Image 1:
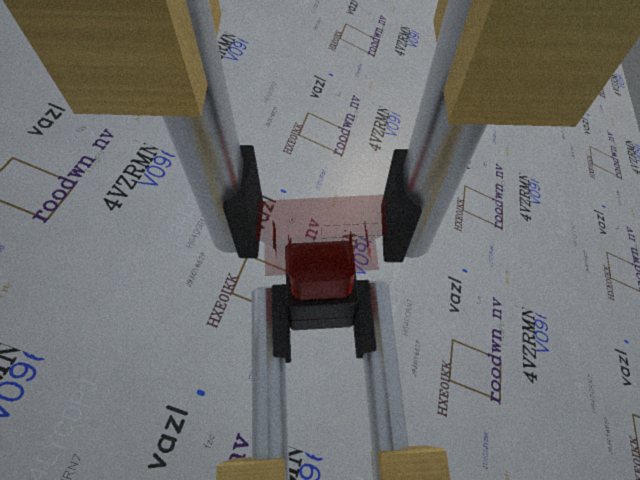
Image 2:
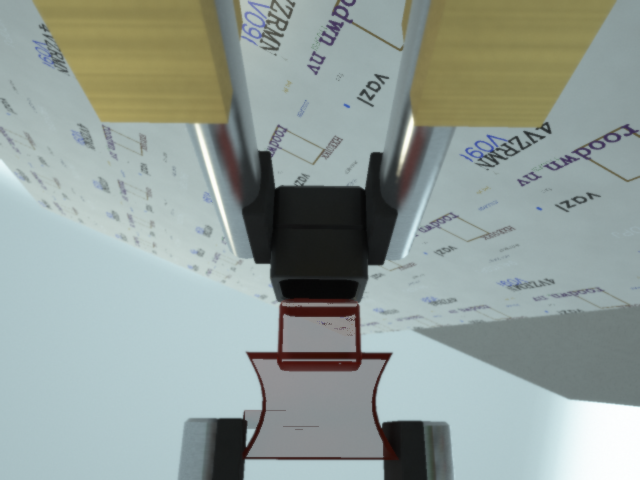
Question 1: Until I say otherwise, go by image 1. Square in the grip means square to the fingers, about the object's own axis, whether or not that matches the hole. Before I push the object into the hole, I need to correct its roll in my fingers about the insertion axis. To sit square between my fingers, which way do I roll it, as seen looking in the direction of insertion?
Clockwise

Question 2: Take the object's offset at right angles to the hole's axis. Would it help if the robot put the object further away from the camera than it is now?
Yes

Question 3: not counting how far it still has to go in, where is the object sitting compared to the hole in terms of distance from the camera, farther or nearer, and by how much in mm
nearer, 3 mm
